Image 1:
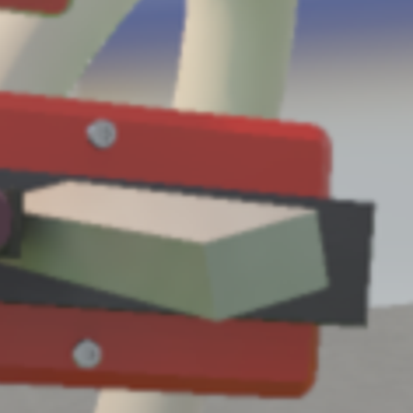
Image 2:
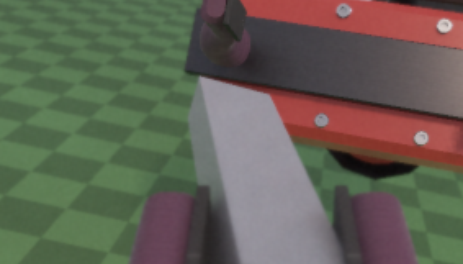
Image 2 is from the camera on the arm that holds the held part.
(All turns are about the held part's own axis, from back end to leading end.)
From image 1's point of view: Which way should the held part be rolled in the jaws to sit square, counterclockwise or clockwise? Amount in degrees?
Clockwise, 17.9°

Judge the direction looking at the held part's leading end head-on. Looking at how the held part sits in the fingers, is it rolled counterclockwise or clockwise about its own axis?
Counterclockwise

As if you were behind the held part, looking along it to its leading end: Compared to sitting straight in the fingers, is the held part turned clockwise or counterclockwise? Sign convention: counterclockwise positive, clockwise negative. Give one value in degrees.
-17.9
